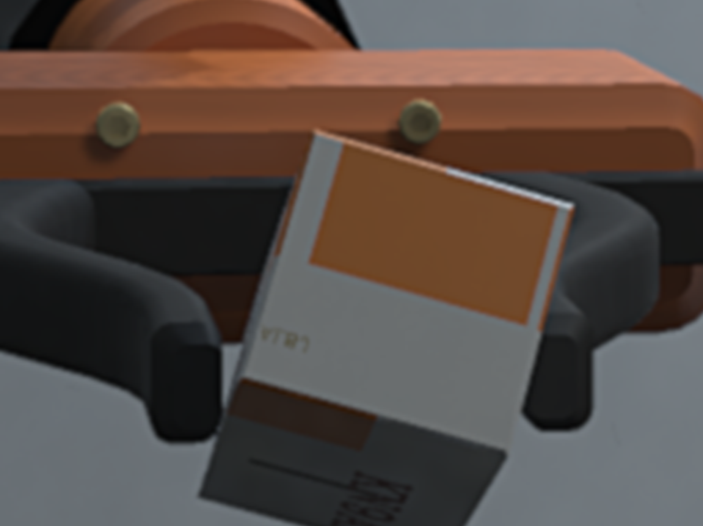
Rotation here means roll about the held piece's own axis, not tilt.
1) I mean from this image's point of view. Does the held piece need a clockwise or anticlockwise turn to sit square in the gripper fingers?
Anticlockwise
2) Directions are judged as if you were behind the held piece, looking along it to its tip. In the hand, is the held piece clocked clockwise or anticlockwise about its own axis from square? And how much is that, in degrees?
17.9° anticlockwise
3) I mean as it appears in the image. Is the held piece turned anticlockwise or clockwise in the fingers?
Clockwise
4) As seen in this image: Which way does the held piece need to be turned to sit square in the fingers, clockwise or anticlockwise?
Anticlockwise
